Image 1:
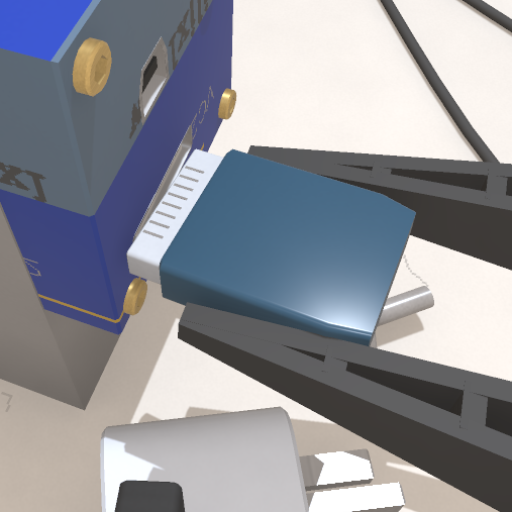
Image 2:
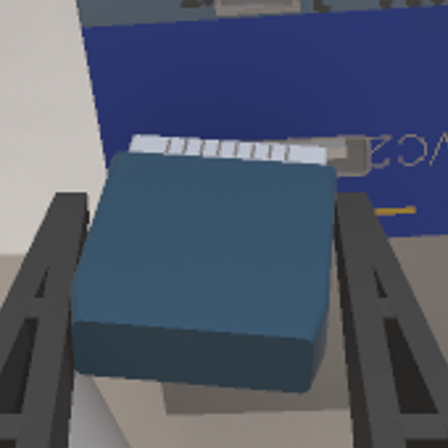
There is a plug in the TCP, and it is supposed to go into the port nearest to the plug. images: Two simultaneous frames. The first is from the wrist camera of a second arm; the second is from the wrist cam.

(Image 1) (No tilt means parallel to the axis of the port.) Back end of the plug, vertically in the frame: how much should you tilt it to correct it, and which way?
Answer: 1.7°, up

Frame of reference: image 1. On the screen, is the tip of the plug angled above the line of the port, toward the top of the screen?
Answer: Yes

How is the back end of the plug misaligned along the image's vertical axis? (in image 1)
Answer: Tilted down

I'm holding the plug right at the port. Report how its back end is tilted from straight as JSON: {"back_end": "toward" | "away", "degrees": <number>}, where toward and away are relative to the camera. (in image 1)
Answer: {"back_end": "toward", "degrees": 4.8}

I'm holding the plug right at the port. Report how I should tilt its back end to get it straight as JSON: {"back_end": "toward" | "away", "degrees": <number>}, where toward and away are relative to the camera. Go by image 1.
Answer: {"back_end": "away", "degrees": 4.8}

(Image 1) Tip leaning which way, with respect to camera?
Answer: Away from the camera.

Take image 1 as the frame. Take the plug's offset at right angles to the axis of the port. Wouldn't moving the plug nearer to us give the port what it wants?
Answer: No

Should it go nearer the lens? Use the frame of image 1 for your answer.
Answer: No

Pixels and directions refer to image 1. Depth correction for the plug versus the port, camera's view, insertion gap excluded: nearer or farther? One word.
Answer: farther

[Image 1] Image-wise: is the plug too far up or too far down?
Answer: Too far down

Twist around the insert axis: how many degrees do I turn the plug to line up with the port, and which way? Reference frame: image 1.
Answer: 5.3°, counterclockwise

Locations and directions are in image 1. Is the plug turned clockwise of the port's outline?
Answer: Yes.
